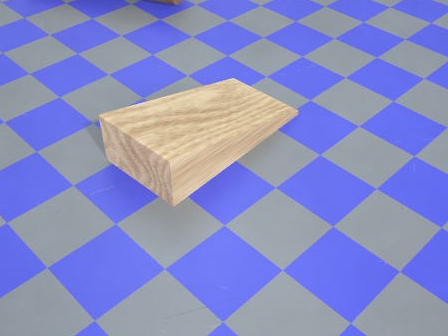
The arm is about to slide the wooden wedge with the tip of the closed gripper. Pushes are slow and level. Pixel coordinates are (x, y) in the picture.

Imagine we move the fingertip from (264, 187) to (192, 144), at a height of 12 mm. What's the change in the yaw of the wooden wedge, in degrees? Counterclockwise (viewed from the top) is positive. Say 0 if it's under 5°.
-13
